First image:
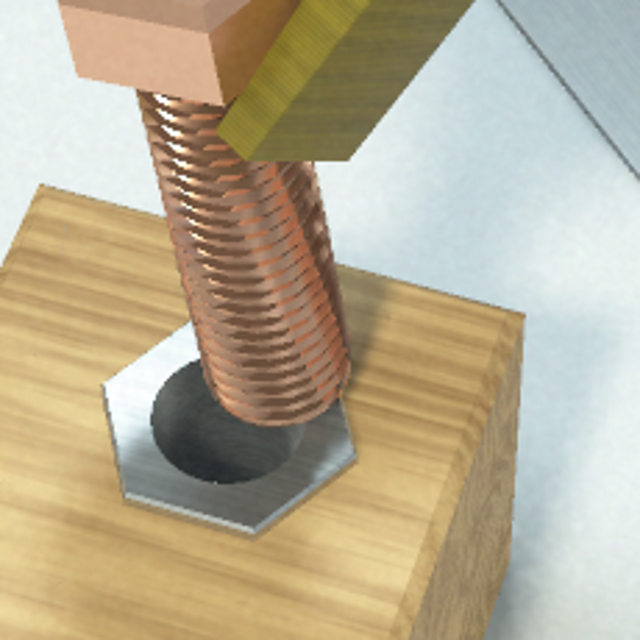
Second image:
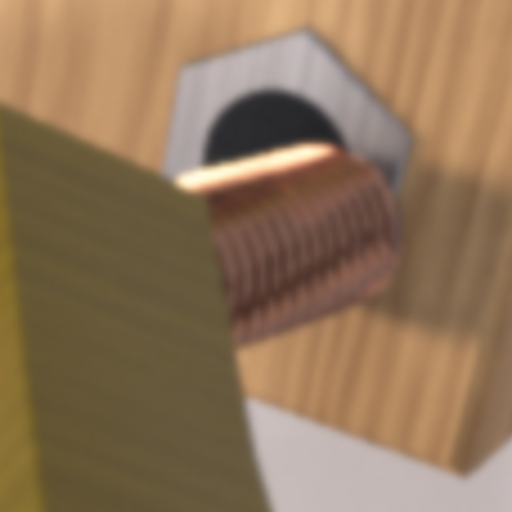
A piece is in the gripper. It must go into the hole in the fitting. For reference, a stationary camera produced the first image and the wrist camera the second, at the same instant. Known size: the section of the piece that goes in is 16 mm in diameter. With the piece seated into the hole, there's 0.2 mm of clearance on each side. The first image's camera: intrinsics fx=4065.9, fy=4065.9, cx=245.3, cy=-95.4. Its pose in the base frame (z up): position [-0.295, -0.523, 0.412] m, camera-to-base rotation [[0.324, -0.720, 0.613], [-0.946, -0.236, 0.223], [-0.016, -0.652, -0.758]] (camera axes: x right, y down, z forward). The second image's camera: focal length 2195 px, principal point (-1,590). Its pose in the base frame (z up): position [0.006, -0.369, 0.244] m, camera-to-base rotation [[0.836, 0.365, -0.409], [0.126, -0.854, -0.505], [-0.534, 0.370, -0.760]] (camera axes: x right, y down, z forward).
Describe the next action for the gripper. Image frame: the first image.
Swing the piece's tail end 6° right, pivoting on its leading end. Shift the piece 5.5 mm left and 5.6 mm closer to the camera. Then guide it straight in.

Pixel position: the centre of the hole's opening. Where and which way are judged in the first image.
(228,417)

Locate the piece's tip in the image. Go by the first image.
(279,367)

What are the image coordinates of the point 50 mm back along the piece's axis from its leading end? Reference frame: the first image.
(217,87)

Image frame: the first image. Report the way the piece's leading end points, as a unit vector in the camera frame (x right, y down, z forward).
[0.13, 0.63, 0.77]

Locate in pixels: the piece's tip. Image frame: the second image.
(331,229)

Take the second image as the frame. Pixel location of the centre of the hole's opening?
(276,172)

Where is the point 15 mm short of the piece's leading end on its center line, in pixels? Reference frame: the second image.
(255,251)

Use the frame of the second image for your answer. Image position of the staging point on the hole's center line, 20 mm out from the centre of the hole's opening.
(178,223)

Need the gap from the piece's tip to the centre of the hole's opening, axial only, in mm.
1.0 mm

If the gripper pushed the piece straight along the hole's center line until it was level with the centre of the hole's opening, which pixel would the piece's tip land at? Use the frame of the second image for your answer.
(335,226)

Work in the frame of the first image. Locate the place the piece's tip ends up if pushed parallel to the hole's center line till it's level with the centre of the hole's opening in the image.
(279,372)
